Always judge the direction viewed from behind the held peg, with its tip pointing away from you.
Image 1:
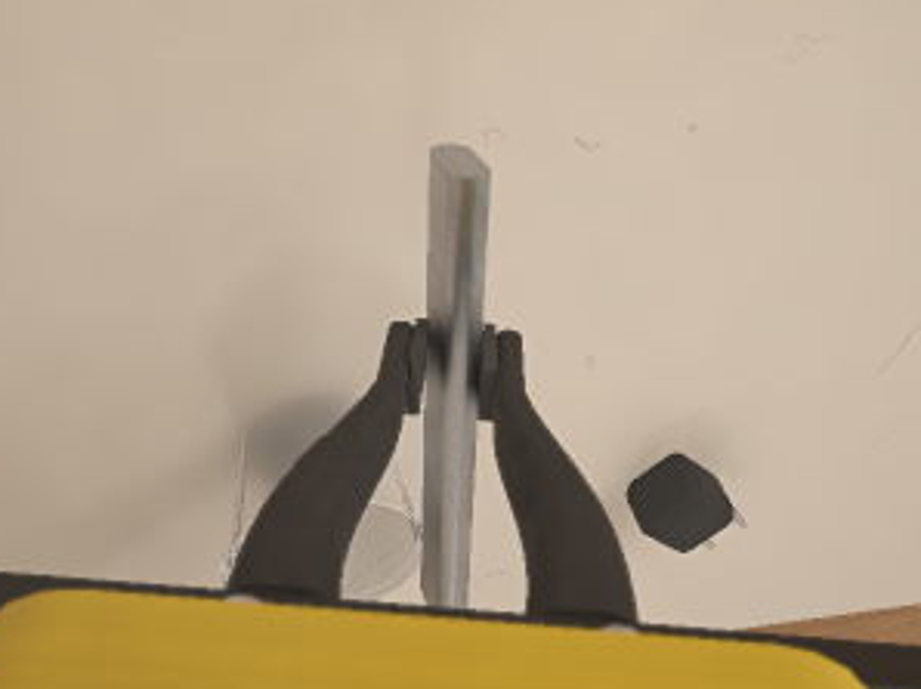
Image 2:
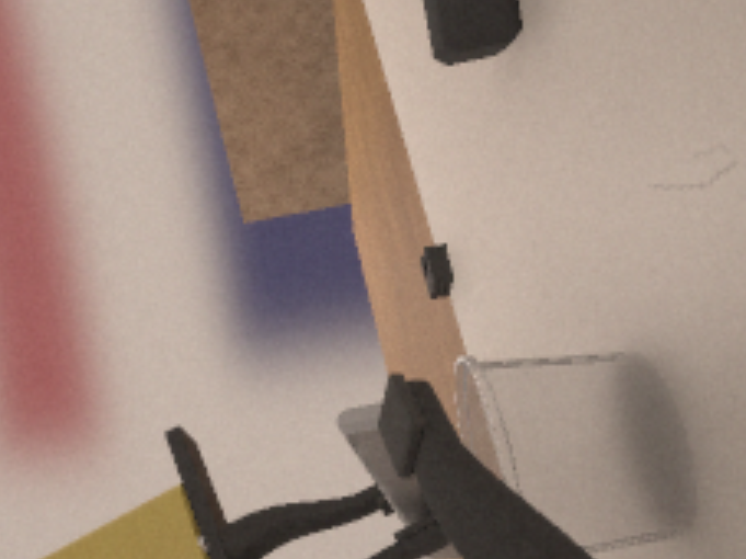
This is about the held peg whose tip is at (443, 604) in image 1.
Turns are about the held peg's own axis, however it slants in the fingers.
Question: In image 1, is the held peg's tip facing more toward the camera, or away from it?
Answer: Away

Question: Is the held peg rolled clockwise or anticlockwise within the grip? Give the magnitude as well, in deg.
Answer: Anticlockwise, 18 degrees

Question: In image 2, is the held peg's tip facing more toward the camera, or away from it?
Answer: Toward
